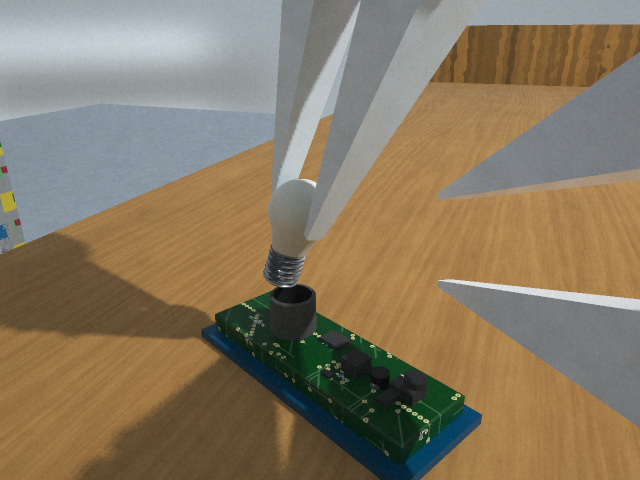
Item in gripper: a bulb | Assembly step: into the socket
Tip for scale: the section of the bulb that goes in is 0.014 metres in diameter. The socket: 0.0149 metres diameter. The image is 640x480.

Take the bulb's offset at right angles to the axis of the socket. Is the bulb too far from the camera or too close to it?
Too far from the camera, by 2 mm.
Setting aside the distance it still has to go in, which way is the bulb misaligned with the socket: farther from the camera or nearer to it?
Farther
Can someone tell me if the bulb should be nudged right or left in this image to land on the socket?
It should be nudged right.
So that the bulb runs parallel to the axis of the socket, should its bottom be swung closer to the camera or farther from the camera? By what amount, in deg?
Closer, 5°
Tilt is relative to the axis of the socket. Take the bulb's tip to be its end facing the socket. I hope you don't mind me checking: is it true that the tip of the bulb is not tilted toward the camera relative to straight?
Yes
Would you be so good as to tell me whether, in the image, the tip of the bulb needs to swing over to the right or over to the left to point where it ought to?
It needs to swing 16° over to the right.
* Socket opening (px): [292, 293]
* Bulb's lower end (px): [280, 278]
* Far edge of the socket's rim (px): [292, 284]
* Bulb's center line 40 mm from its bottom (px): [309, 183]
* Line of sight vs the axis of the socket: 61°
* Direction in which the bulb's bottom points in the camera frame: [-0.29, 0.86, 0.43]
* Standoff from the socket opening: 6 mm
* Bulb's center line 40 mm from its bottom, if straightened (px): [276, 176]
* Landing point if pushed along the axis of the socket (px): [280, 292]
